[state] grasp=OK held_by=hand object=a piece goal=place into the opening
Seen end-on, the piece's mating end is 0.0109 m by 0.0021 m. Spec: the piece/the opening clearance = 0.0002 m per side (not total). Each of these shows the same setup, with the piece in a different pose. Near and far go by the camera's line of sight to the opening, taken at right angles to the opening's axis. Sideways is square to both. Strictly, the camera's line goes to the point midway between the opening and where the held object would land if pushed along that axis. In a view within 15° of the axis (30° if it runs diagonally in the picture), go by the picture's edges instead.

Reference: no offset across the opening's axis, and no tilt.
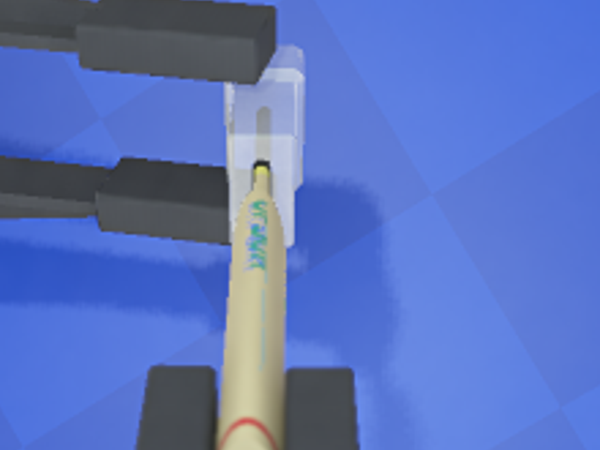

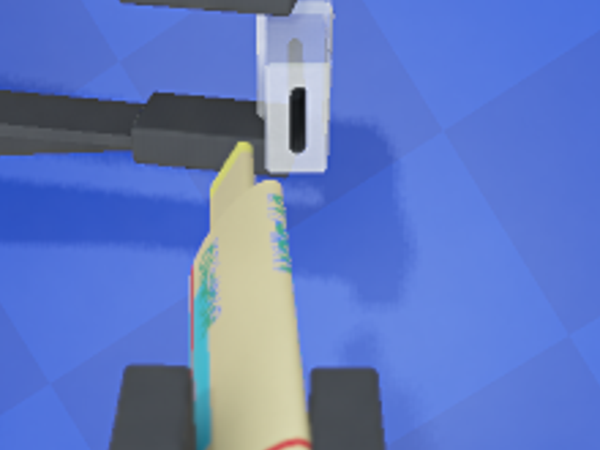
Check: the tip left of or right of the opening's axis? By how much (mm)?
left, 10.8 mm
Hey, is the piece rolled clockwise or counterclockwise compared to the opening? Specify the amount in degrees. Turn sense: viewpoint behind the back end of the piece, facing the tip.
clockwise, 31 deg
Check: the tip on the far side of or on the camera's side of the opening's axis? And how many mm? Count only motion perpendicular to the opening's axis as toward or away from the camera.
camera's side, 0.5 mm
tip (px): (230, 166)
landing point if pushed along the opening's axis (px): (231, 118)
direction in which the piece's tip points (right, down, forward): [-0.07, -0.72, 0.69]

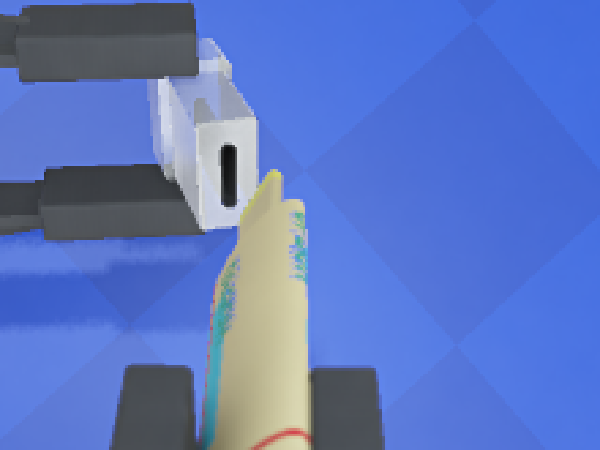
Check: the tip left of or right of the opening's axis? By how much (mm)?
right, 2.8 mm
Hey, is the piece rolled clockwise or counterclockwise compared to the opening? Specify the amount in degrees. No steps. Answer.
clockwise, 31 deg
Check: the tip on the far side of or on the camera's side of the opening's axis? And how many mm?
camera's side, 1.5 mm
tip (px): (260, 194)
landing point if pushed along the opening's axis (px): (239, 160)
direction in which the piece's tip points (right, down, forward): [0.00, -0.66, 0.75]
